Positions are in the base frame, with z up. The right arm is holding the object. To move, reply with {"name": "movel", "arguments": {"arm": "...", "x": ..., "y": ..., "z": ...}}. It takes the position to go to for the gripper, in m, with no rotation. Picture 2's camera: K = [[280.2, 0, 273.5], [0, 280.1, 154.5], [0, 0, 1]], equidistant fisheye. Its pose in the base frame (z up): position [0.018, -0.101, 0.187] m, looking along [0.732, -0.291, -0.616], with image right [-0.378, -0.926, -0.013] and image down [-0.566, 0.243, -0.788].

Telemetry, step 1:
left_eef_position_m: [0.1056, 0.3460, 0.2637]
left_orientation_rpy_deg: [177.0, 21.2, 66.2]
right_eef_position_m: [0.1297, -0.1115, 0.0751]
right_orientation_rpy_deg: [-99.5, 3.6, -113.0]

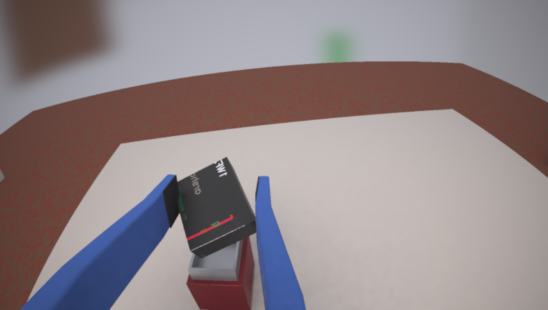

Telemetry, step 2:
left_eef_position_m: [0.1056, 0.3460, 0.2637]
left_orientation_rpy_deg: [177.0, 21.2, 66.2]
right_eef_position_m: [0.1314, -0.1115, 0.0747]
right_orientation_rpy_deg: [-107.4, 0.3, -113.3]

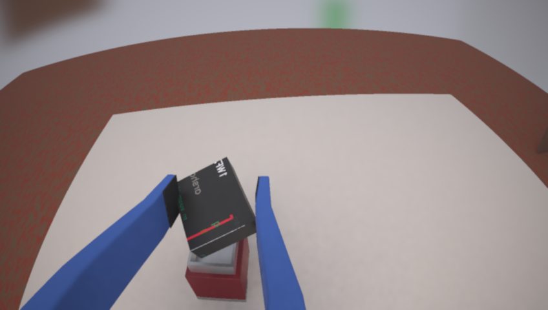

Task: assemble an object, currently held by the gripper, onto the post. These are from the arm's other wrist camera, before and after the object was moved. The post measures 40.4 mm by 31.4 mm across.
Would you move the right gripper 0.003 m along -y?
{"name": "movel", "arguments": {"arm": "right", "x": 0.1314, "y": -0.1145, "z": 0.0747}}
